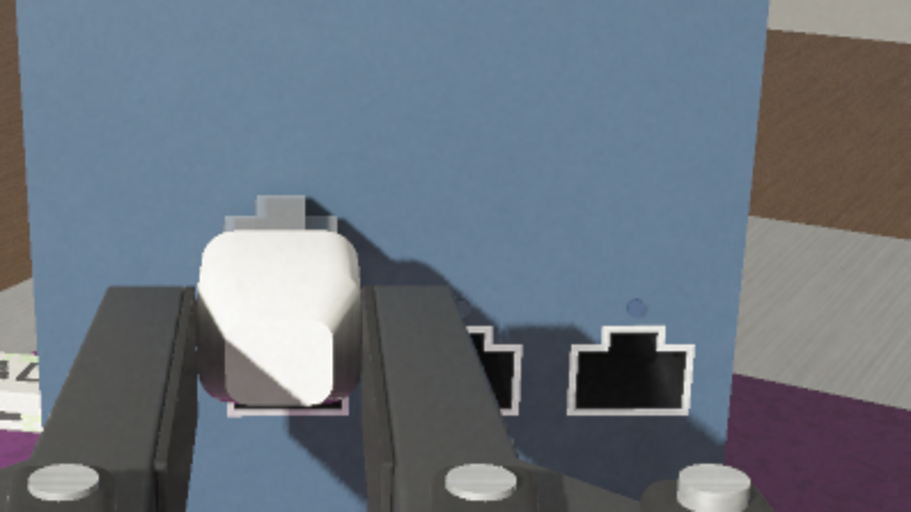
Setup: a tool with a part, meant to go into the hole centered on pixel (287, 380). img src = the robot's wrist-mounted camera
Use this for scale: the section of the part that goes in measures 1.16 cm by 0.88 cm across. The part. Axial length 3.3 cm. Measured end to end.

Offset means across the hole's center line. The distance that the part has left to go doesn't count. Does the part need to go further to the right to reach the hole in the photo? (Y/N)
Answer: Y

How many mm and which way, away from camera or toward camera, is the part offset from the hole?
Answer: 16.0 mm toward the camera.

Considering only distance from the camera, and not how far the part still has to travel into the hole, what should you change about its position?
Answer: Move it farther from the camera

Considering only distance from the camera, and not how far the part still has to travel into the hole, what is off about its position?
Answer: It is too close to the camera
